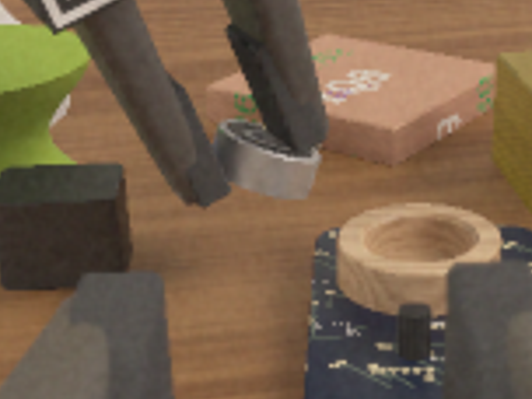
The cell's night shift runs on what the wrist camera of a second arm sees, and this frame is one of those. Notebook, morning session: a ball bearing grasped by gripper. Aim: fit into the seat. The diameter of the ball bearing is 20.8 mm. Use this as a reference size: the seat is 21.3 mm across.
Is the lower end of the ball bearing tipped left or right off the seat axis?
left
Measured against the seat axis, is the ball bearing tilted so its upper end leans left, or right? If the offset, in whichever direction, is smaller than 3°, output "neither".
right
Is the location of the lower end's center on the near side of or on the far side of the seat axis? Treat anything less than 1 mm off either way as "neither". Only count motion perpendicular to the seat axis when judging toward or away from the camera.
far side
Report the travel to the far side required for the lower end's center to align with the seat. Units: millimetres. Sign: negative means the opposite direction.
-6.0
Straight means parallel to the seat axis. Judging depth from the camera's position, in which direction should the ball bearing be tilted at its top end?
Toward the camera's position
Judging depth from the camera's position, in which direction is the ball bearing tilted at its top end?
Away from the camera's position
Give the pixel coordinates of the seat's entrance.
(418,236)
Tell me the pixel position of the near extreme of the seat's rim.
(422,260)
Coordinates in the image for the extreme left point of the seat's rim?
(364,237)
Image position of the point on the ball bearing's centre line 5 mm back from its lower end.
(265,154)
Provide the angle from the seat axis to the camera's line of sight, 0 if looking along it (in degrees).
64.6
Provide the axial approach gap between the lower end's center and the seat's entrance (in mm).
10.4
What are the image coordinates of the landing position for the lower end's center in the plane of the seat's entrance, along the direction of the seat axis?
(260,226)
